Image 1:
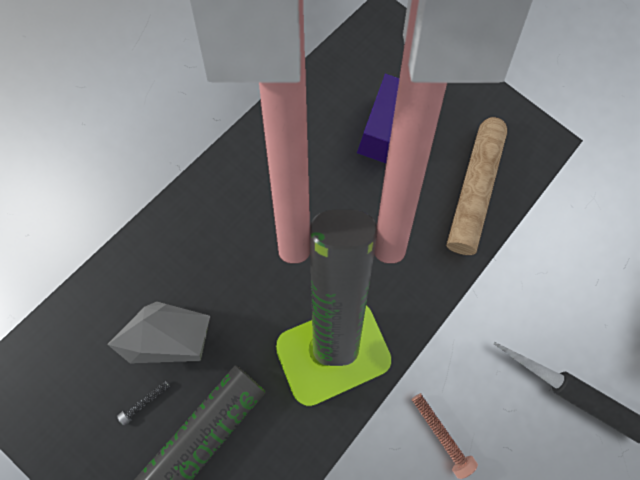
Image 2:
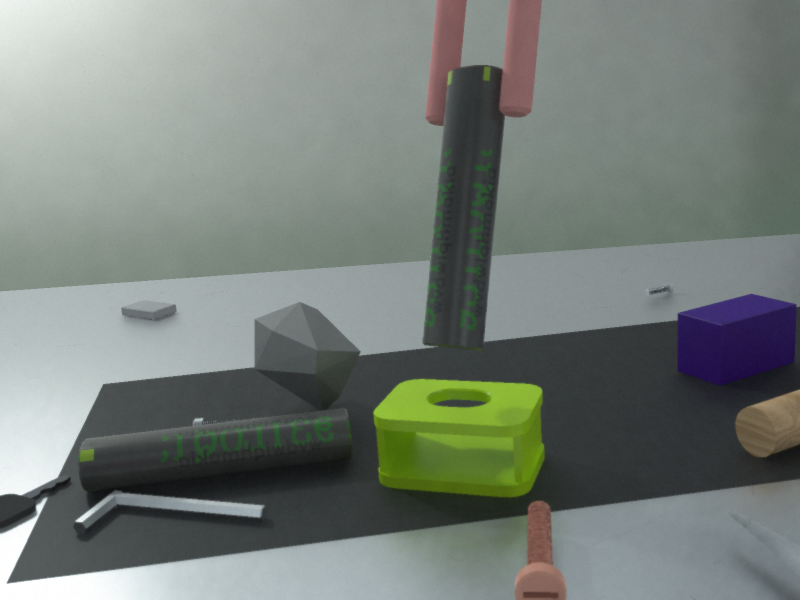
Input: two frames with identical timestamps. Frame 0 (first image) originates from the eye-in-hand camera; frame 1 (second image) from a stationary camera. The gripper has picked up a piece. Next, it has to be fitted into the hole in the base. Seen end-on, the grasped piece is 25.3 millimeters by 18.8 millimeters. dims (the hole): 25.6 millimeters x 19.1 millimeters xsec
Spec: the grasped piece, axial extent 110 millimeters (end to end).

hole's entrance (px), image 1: [330, 347]
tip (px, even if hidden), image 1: [335, 350]
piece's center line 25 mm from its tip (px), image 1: [337, 329]
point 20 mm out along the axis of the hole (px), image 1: [334, 344]
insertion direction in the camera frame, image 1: [-0.09, 0.29, 0.95]
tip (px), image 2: [452, 347]
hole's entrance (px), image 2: [459, 397]
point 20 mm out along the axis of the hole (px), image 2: [456, 350]
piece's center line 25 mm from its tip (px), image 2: [458, 284]
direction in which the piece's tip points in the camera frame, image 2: [-0.10, 0.99, -0.05]
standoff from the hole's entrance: 21.9 mm
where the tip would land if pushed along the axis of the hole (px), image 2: [455, 400]
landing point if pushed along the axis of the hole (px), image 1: [331, 352]
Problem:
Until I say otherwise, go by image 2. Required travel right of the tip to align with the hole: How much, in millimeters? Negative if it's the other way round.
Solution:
1.6
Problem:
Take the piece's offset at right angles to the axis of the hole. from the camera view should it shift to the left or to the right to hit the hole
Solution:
to the right
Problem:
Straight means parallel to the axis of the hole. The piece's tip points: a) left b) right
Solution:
a
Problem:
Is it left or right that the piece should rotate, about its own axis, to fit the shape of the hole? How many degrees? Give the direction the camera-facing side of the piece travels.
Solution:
24 degrees right
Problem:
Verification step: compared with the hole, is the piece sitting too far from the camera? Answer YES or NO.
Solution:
NO
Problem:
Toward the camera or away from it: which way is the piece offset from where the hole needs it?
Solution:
Toward
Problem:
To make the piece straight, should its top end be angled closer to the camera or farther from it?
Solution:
It should be angled closer to the camera.
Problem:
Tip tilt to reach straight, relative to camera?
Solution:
19° away from the camera.
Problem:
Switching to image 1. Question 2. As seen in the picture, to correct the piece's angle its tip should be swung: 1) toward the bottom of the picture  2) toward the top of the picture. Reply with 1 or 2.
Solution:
2
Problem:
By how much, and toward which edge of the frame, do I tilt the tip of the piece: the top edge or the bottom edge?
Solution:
20° toward the top edge
